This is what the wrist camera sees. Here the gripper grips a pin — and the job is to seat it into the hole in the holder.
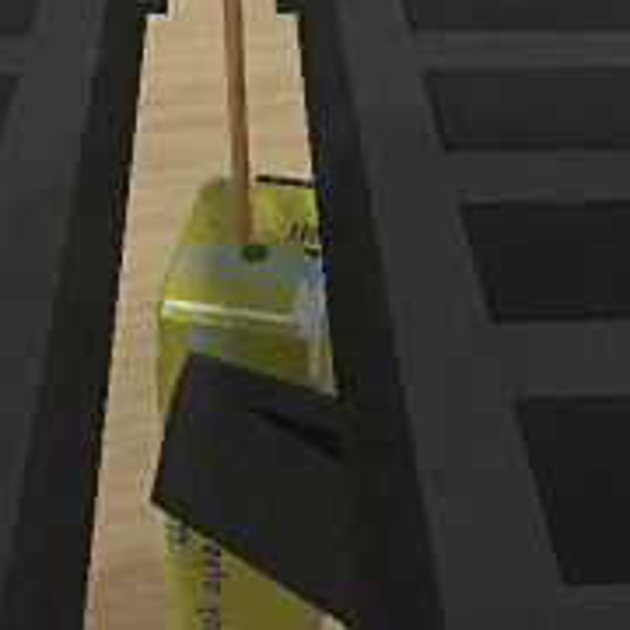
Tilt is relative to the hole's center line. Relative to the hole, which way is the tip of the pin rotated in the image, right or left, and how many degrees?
Right, 1.6 degrees

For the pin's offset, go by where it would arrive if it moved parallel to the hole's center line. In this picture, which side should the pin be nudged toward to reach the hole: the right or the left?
It should be nudged toward the right.

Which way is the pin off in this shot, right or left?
It's off to the left.

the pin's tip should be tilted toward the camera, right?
yes

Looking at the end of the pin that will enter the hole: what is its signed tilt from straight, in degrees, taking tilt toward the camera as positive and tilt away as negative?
-3.0°

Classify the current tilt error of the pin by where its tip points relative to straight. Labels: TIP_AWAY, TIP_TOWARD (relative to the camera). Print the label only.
TIP_AWAY
